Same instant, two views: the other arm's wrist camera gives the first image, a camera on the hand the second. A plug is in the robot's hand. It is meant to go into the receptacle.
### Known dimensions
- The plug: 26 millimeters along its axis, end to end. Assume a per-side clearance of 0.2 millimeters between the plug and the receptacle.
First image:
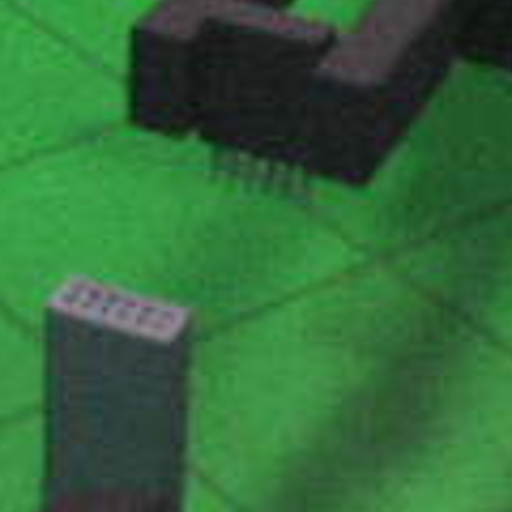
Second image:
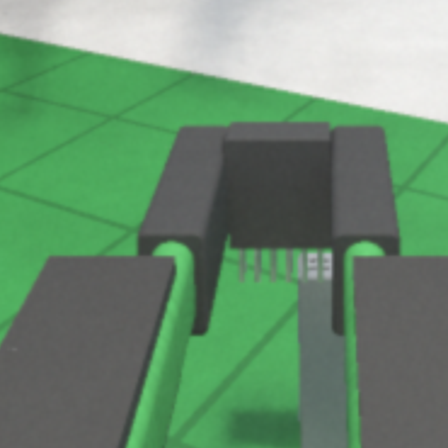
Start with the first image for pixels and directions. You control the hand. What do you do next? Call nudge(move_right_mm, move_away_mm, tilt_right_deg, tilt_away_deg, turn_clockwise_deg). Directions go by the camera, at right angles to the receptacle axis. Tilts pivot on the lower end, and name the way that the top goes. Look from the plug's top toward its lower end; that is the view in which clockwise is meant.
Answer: nudge(-17.7, -14.0, 0, 0, 0)
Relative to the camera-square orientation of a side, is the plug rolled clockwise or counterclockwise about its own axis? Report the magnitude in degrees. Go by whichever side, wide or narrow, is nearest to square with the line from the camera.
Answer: 21.0° clockwise
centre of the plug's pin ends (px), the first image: x=259, y=189
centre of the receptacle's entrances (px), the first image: x=118, y=306
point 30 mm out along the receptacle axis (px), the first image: x=124, y=107
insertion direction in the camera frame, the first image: [-0.04, 0.88, 0.47]
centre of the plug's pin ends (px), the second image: x=281, y=276
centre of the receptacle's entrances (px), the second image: x=346, y=263
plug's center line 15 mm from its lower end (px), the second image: x=280, y=192
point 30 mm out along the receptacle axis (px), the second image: x=346, y=113
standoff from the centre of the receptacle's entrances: 10.2 mm
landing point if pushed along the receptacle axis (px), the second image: x=282, y=331
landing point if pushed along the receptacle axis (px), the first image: x=255, y=252
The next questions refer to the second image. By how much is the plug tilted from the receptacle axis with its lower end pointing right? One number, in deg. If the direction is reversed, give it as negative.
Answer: -0.1
